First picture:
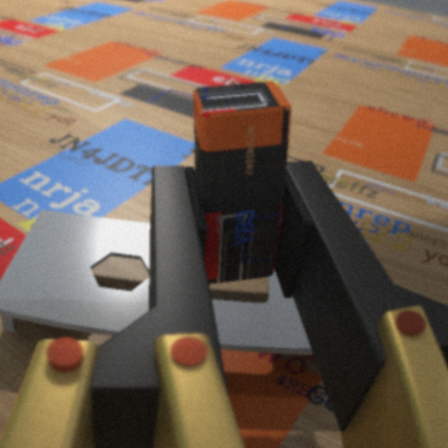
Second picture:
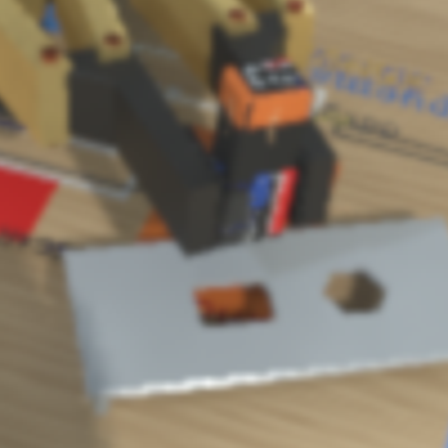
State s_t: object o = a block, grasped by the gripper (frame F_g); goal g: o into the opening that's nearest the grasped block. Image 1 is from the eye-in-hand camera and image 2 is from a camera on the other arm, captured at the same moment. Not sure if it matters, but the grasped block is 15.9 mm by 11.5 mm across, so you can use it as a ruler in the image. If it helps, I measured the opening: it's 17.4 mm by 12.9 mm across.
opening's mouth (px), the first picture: (234, 283)
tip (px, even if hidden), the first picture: (233, 264)
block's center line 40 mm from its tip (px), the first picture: (241, 98)
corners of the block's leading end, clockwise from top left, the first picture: (196, 252), (261, 244), (271, 276), (202, 284)
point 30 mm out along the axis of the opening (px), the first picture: (251, 181)
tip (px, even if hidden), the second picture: (239, 227)
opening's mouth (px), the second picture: (234, 302)
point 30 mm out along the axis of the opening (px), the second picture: (247, 207)
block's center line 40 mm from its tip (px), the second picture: (268, 80)
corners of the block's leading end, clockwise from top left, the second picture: (200, 217), (260, 206), (279, 236), (218, 248)
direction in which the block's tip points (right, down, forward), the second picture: [-0.06, 0.70, 0.71]
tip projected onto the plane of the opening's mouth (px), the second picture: (234, 271)
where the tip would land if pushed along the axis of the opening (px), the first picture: (224, 309)

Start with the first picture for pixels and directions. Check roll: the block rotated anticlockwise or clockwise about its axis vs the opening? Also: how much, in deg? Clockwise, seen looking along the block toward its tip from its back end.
anticlockwise, 12°

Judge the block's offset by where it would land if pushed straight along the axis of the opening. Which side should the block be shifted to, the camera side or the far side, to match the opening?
The far side, 9 mm.

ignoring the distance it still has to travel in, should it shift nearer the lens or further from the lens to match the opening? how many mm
further from the lens, 9 mm

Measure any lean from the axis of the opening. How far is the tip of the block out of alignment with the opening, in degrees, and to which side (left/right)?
4 degrees, right

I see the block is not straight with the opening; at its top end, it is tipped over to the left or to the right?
It is tipped to the left.

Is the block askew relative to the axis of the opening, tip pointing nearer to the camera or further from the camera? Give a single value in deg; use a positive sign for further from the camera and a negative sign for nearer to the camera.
4

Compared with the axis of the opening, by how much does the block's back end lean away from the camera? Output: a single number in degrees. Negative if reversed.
-4

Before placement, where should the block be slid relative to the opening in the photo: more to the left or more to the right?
It should be slid more to the right.

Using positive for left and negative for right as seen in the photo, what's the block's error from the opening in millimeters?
+1 mm

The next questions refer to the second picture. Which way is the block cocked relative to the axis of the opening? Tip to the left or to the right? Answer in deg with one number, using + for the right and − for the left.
-3

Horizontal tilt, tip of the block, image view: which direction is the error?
Left
